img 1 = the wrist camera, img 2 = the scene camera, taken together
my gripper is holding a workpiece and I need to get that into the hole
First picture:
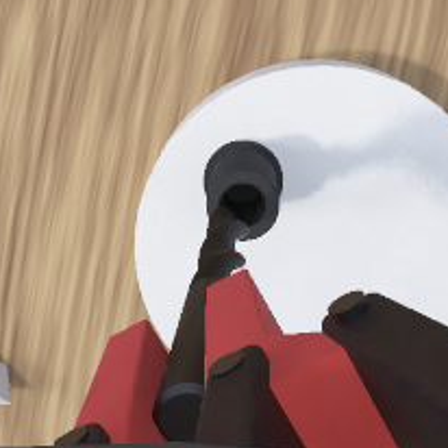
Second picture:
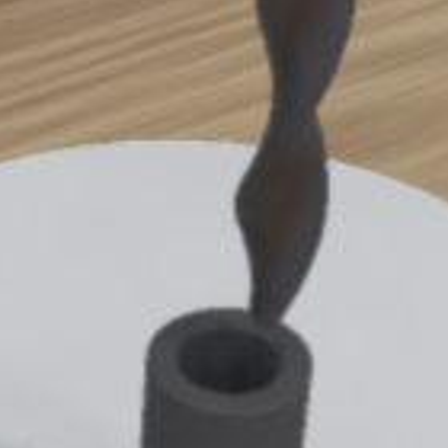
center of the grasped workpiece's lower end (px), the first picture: (229, 222)
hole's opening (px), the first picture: (242, 206)
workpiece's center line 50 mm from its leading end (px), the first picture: (216, 286)
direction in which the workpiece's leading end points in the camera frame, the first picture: [0.06, -0.23, 0.97]
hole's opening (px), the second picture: (229, 357)
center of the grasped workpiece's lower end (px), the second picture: (269, 299)
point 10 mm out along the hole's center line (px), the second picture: (236, 284)
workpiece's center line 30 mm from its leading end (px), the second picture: (297, 65)
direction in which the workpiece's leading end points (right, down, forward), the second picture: [-0.02, 0.65, 0.76]
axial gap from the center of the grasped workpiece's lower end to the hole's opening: 8.8 mm
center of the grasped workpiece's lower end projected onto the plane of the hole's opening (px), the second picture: (262, 363)
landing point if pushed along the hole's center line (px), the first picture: (230, 213)

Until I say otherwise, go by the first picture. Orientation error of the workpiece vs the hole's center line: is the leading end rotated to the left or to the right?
right

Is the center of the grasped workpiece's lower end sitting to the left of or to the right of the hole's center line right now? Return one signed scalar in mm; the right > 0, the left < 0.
-3.2

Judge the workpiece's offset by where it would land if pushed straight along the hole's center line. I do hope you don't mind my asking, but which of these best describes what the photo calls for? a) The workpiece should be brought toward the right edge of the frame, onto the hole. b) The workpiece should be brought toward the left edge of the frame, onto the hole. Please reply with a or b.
a

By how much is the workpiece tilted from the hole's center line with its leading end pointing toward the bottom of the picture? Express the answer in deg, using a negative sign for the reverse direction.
1.3

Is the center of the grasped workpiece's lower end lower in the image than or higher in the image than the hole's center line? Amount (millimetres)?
lower, 1.9 mm
